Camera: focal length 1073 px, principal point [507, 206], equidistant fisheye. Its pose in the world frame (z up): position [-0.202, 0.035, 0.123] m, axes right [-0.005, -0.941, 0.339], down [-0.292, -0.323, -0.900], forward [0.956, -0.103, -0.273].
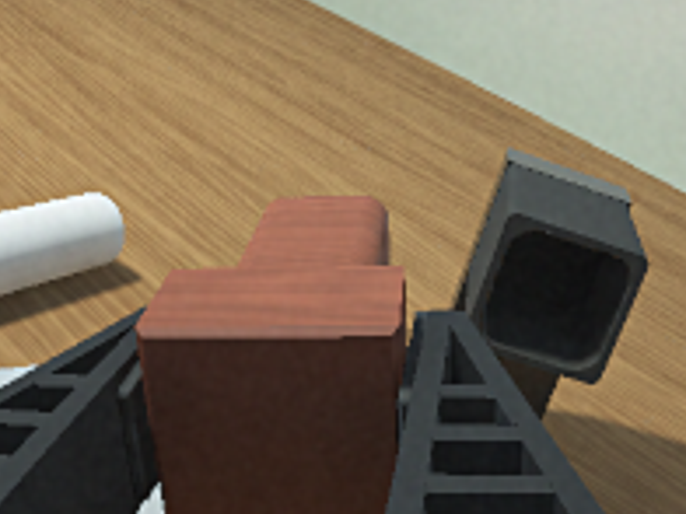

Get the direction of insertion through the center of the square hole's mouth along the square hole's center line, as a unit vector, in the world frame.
[1.00, 0.00, 0.00]
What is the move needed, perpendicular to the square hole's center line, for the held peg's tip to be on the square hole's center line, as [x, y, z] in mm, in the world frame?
[0.0, -44.9, 0.5]
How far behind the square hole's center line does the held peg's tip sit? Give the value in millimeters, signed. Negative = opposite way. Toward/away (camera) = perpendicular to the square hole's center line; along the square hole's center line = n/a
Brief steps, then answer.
Leading end at [328, 254], square hole at [555, 301]
Gap along the axis ≈ 13.4 mm
Pushed straight in, it lands at [338, 231]
Its miss has a component of 40.0 px toward the viewer
Scale that way ≈ 4.78 px/mm
Offset = 40.0 / 4.78 = 8.4 mm
Answer: -8.4
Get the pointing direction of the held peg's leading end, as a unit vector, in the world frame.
[1.00, 0.05, -0.01]
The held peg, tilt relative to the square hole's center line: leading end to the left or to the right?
left
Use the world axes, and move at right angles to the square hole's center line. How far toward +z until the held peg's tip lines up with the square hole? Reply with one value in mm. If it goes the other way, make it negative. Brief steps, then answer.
Move to the right ≈ 44.1 mm, along [0.00, -0.98, 0.20]
Move away from the viewer ≈ 8.4 mm, along [0.00, -0.20, -0.98]
z: 44.1 × 0.2 + 8.4 × -0.98 = 0.6 mm
Answer: 0.6
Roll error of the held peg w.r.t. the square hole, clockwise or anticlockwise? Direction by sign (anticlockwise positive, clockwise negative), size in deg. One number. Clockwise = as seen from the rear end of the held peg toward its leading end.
20
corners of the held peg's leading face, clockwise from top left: [268, 201], [382, 199], [386, 305], [276, 307]
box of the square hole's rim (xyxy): [474, 224, 637, 374]
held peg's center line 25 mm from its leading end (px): [313, 307]
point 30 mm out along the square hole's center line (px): [563, 367]
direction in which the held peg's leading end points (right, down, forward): [-0.06, -0.30, 0.95]
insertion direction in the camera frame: [0.00, -0.29, 0.96]
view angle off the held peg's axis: 21°
